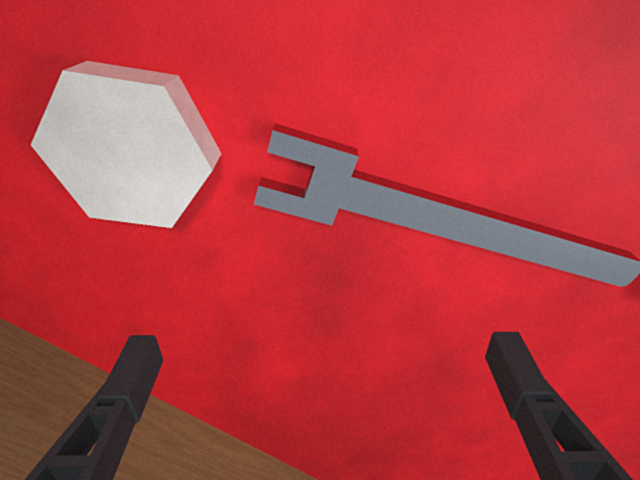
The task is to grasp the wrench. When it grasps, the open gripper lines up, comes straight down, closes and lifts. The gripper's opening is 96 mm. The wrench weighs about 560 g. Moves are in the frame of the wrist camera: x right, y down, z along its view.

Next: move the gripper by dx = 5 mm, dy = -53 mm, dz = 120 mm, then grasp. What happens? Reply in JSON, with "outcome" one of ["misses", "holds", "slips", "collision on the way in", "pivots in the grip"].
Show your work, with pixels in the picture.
Open fingertips: (248, 203) and (411, 201)
Their height above the table: 8 mm
Way in: a finger hits the wrench at (424, 212).
Answer: {"outcome": "collision on the way in"}

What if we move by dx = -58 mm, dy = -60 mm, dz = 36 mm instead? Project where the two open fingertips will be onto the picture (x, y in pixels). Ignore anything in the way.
(44, 164) and (296, 161)

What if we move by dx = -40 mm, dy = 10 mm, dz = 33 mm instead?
(89, 350) and (344, 348)
